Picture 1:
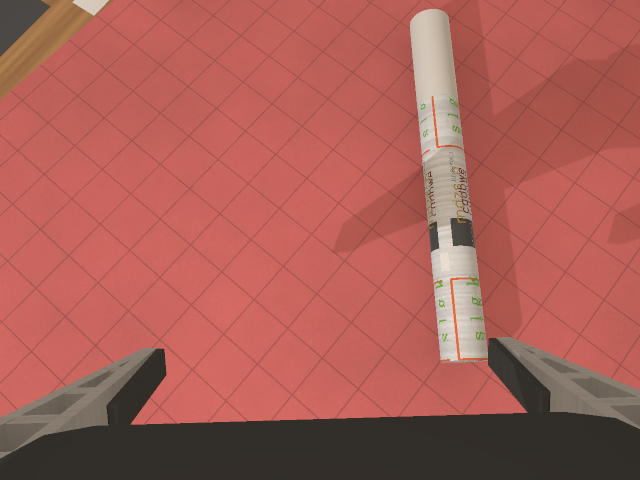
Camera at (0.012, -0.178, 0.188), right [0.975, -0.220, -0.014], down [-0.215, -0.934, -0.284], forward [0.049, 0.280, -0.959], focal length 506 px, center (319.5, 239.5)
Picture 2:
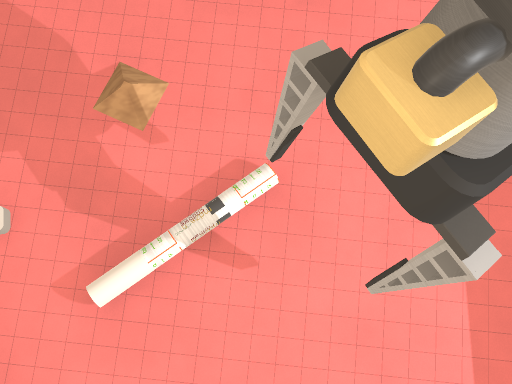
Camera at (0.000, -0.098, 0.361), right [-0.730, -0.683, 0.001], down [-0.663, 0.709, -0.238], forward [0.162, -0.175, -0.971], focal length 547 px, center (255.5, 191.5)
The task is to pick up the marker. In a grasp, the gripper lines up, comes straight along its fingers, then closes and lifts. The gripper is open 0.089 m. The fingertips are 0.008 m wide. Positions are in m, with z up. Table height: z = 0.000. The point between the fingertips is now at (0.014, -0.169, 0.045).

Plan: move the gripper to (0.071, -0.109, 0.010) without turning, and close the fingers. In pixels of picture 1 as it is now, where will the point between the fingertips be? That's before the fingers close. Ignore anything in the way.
(438, 171)

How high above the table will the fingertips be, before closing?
0.010 m

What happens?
It's held firmly, and lifts cleanly.

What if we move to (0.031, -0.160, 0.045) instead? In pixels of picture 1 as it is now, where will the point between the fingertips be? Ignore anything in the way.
(380, 311)

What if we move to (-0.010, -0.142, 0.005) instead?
(246, 304)

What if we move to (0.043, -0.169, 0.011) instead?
(410, 343)
